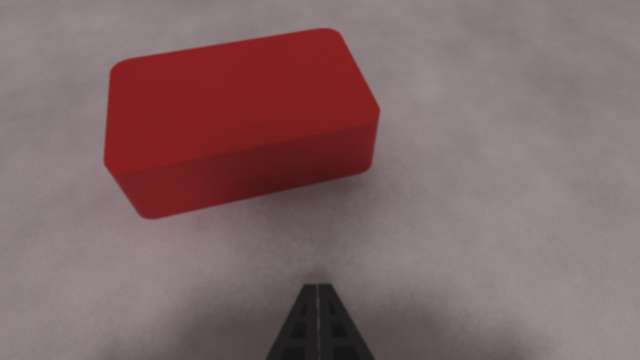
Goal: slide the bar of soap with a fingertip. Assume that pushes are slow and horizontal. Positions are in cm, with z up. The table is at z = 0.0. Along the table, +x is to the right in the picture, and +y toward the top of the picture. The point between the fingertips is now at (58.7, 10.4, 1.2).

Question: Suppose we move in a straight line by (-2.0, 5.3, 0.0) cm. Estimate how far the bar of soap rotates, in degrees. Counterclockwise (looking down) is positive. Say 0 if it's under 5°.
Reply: 0

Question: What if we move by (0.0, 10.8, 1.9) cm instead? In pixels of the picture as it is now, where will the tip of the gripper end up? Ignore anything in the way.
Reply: (318, 10)
